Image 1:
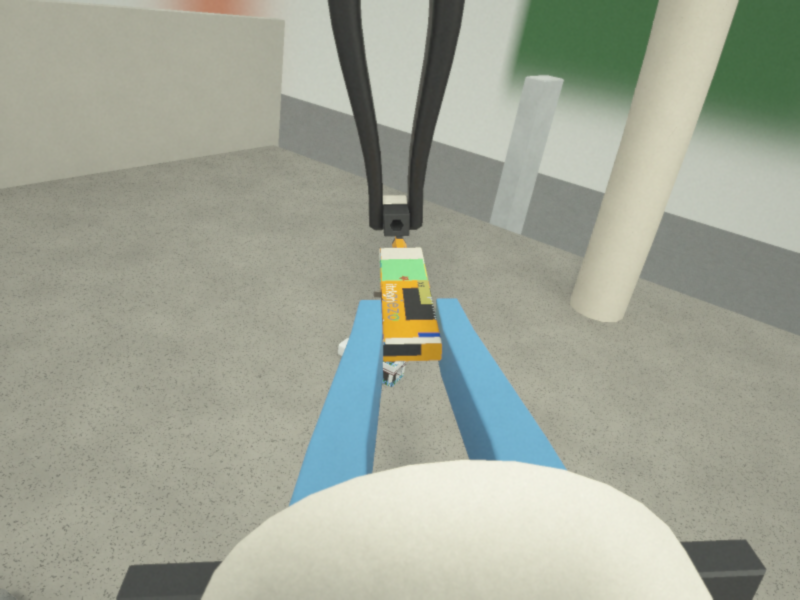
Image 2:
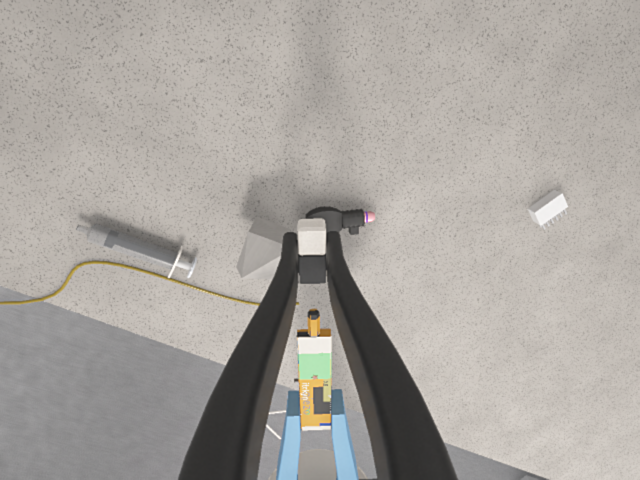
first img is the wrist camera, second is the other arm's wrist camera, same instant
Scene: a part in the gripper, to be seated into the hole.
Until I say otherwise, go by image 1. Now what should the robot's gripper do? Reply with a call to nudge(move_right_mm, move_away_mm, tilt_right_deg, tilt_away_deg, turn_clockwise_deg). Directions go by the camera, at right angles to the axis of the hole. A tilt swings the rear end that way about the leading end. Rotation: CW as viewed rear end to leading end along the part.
nudge(0.0, 0.1, 0, 0, 0)
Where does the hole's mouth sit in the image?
(396, 225)
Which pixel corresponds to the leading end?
(398, 242)
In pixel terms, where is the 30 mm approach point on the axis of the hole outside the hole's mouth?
(400, 257)
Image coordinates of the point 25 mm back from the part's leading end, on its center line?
(402, 271)
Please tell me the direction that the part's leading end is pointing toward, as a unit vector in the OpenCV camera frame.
[-0.05, -0.48, 0.87]
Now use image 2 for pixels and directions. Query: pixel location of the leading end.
(313, 311)
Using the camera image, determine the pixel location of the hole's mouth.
(312, 277)
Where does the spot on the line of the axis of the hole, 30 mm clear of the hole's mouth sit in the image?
(314, 335)
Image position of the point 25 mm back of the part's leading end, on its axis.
(314, 356)
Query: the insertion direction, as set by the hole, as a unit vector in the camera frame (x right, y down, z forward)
[-0.01, -0.89, -0.46]
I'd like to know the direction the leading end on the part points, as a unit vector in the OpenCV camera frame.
[-0.01, -0.89, -0.46]
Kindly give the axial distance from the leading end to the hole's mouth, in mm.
17
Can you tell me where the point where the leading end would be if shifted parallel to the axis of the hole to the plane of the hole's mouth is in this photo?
(312, 277)
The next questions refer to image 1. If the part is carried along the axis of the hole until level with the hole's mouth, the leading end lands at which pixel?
(396, 225)
